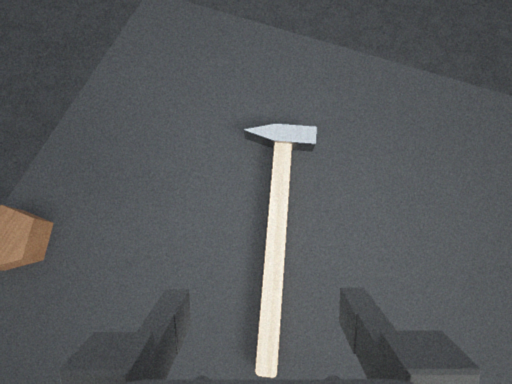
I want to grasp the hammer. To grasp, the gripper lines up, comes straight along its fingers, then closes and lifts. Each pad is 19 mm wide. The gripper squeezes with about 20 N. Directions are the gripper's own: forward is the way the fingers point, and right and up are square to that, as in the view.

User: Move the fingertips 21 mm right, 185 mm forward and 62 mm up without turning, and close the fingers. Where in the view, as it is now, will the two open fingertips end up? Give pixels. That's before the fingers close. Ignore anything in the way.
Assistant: [247, 163] and [311, 162]

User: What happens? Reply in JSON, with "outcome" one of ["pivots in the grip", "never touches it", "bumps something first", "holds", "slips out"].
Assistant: {"outcome": "holds"}
